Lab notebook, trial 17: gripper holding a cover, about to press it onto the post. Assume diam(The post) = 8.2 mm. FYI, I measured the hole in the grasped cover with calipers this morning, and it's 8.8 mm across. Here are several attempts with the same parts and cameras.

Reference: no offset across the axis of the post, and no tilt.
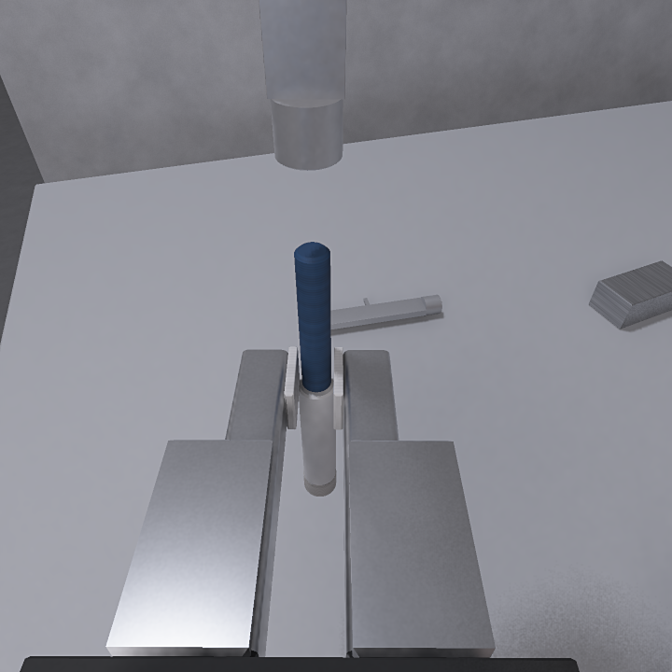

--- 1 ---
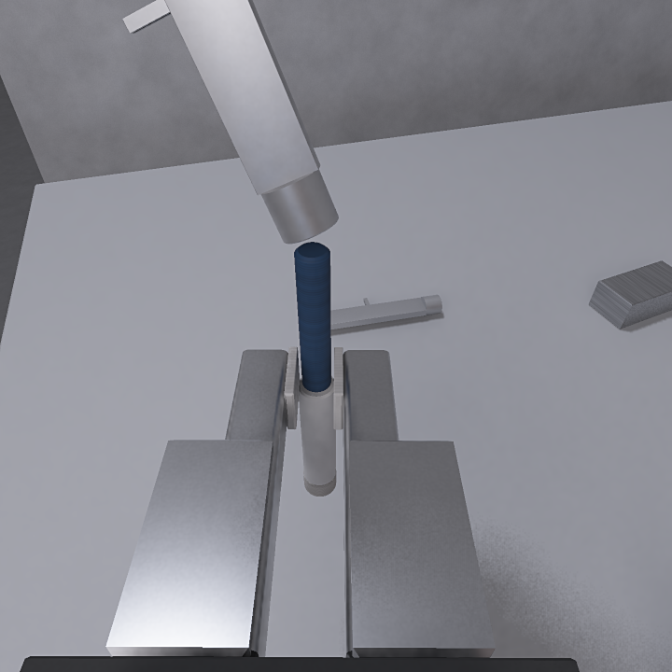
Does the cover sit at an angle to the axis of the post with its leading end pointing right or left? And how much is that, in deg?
right, 21.8°
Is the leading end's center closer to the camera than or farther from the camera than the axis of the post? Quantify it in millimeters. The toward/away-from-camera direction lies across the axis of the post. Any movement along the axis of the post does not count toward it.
0.0 mm
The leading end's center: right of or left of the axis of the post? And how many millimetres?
0.0 mm
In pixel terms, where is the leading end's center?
(311,230)
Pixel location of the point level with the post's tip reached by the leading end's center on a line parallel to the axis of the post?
(312,249)

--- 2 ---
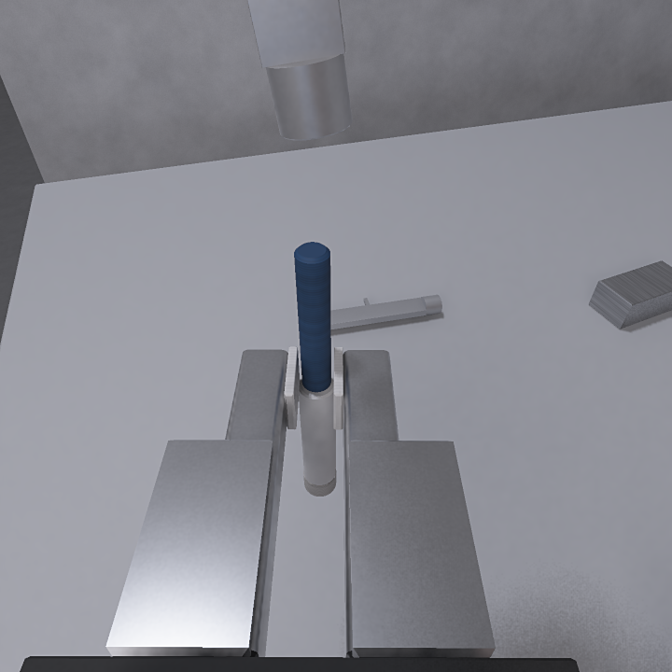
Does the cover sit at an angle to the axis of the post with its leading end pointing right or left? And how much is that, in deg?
right, 8.7°
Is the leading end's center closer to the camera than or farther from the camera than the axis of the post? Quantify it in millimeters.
closer, 4.4 mm
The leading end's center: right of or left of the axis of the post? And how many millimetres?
right, 1.6 mm
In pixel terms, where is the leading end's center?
(316,128)
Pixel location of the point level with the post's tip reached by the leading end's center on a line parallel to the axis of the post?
(319,260)

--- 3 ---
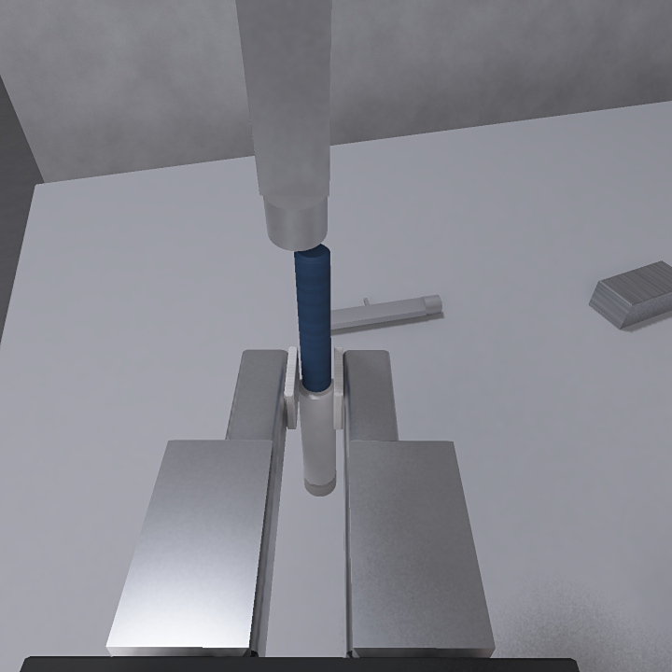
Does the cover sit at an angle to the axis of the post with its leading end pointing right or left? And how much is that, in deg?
left, 0.2°
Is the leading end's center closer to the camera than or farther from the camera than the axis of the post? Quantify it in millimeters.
farther, 1.3 mm
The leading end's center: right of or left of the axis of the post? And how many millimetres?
left, 3.0 mm
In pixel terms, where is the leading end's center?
(297,230)
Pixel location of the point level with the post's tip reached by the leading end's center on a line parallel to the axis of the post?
(298,246)

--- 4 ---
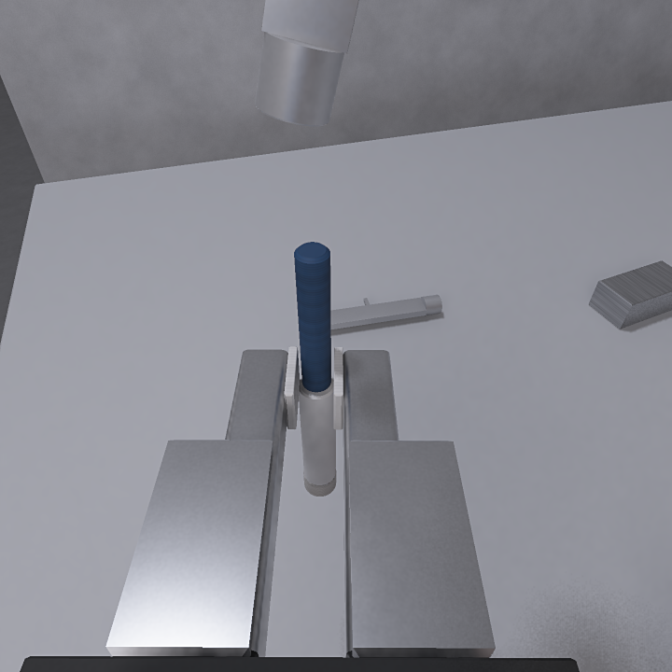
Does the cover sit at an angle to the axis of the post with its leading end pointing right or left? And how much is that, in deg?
left, 13.6°
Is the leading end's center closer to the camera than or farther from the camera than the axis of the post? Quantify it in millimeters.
closer, 5.4 mm
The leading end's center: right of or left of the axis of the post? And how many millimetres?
left, 2.7 mm
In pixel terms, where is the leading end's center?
(292,113)
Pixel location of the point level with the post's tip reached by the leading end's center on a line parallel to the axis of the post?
(300,264)

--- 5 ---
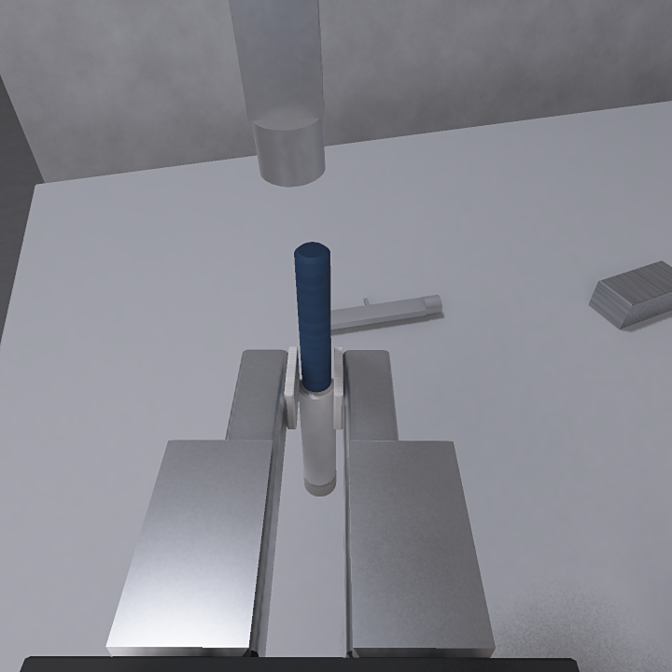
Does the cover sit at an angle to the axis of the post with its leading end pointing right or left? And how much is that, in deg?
right, 2.4°
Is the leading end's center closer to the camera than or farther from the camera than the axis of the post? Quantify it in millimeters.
farther, 1.5 mm
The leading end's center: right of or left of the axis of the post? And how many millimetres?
left, 3.3 mm
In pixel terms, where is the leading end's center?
(292,170)
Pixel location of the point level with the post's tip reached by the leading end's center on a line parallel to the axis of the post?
(297,246)
